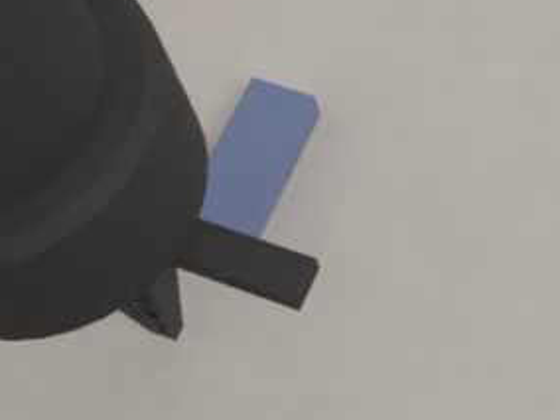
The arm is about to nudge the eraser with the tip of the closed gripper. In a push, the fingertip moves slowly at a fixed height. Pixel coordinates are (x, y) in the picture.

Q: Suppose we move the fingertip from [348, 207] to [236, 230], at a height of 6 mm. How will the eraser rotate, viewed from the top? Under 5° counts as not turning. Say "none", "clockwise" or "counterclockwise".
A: clockwise
